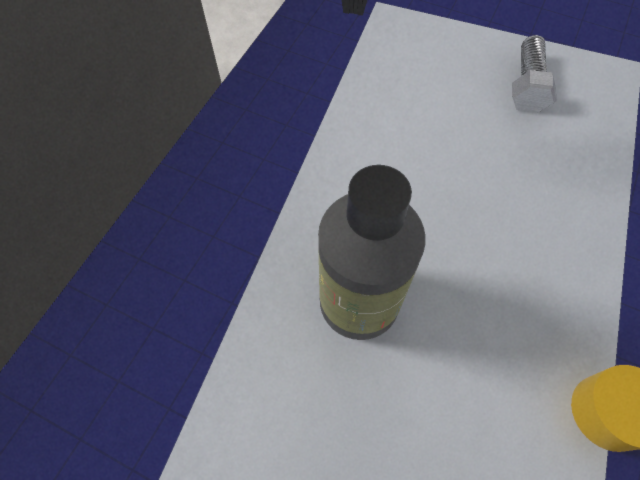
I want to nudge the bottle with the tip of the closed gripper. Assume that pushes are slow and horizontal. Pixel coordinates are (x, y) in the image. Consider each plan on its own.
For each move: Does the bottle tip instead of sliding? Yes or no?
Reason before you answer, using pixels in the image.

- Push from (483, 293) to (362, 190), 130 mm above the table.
Center of mass: (365, 266)
The push is 130 mm up, and the edge of the base is 28 mm past the center of mass.
Tipping takes table friction over about 0.2, and most tables have more.
Answer: Yes

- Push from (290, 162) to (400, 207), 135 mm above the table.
Center of mass: (365, 266)
The push is 135 mm up, and the edge of the base is 28 mm past the center of mass.
Tipping takes table friction over about 0.2, and most tables have more.
Answer: Yes
